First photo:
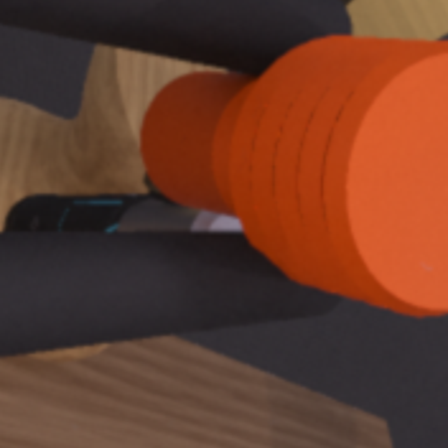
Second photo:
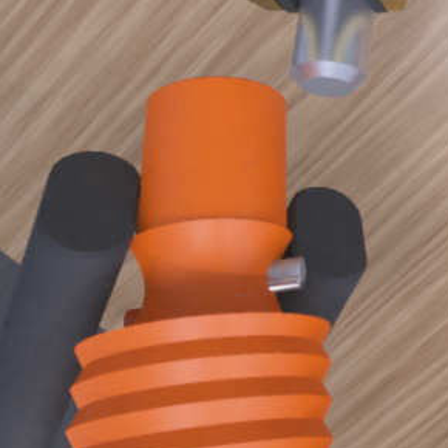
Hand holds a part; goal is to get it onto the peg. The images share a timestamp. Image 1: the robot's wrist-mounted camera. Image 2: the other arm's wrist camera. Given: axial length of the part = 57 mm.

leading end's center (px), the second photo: (218, 103)
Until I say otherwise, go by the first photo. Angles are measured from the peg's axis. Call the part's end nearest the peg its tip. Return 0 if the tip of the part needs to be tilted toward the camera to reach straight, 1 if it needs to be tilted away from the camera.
1
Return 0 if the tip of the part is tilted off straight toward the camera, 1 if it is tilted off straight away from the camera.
0
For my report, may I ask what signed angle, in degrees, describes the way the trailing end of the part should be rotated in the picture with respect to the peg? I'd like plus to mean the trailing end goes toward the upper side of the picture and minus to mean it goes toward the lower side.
+6.8°
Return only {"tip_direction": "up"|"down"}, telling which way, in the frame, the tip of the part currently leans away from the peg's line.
{"tip_direction": "up"}
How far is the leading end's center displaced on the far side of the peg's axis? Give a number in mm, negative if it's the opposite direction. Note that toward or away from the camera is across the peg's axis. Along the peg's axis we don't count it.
-6
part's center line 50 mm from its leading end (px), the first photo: (417, 176)
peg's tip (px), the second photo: (327, 87)
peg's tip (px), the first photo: (234, 240)
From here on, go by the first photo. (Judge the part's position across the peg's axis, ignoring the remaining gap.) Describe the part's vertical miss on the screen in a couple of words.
Too far up
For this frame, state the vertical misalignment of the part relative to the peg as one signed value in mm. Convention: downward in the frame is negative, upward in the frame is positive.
+15 mm
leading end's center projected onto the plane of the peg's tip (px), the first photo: (194, 140)
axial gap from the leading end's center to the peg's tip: 4 mm
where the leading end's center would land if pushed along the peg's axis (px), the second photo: (222, 80)
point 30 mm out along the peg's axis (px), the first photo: (331, 246)
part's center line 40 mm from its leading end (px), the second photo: (207, 376)
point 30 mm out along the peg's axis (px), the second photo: (302, 278)
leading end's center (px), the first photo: (206, 139)
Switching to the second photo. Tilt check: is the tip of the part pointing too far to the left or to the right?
left
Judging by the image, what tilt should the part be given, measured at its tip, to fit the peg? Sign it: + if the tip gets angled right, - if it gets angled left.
7.7°
